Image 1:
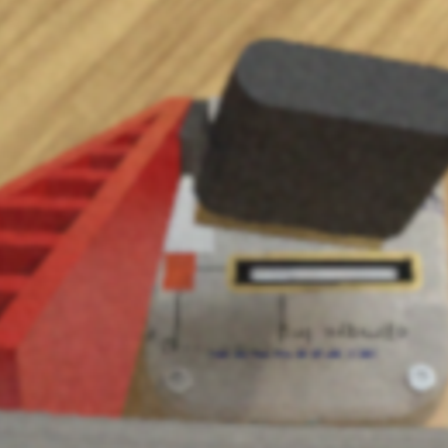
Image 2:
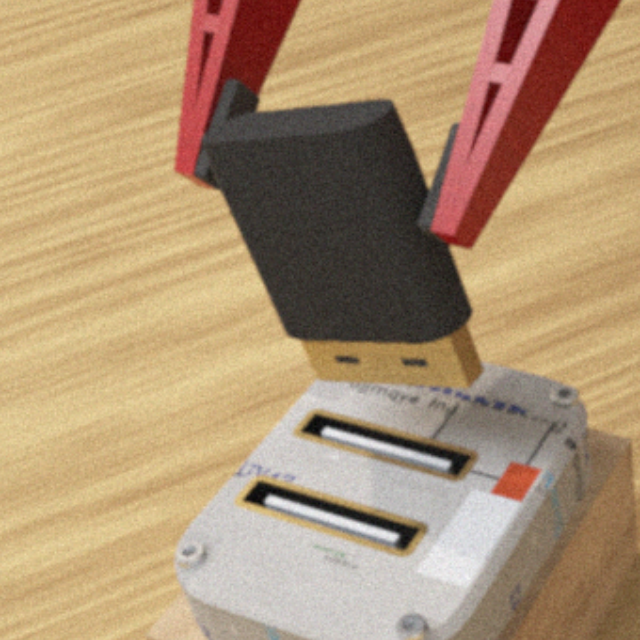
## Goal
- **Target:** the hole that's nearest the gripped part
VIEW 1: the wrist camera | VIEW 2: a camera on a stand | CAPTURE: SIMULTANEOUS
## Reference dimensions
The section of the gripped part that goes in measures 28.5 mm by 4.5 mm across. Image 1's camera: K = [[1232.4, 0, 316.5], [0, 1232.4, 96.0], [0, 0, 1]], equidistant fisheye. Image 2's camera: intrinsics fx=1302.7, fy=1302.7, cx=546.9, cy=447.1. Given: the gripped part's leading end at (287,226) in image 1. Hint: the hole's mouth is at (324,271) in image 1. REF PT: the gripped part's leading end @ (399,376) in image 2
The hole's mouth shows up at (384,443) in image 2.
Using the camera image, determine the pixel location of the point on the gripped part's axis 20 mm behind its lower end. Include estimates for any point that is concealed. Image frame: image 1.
(321,163)
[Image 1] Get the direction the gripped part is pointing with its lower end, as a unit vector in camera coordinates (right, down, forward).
[-0.25, 0.51, 0.82]
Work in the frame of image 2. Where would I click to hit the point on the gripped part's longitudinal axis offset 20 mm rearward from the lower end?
(349,257)
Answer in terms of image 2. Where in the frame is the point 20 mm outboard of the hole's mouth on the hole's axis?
(360,344)
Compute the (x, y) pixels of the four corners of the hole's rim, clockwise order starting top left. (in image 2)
(315,413), (472,455), (458,476), (298,432)
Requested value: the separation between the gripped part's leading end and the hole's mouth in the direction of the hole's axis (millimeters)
15.1 mm
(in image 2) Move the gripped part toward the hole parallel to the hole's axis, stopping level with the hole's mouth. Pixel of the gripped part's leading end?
(415,451)
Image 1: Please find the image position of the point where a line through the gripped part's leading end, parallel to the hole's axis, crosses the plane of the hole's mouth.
(290,273)
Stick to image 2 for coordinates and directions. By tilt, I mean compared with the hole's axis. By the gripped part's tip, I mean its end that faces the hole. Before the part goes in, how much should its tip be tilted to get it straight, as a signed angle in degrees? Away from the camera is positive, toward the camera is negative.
+12.1°
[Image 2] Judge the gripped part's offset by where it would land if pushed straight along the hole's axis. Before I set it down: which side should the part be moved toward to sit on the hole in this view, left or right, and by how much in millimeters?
Left, 4.4 millimeters
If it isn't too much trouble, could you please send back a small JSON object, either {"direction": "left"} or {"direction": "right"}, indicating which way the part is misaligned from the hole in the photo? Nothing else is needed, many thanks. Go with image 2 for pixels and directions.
{"direction": "right"}
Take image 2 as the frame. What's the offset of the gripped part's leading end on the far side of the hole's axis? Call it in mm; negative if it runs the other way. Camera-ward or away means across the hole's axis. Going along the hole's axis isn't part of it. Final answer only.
-3.2
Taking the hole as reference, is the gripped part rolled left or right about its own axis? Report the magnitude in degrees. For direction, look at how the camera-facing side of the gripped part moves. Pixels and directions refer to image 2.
left, 2.0°
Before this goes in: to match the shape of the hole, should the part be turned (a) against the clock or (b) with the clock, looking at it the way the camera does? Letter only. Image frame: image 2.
a
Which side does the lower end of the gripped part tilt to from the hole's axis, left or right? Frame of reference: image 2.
right
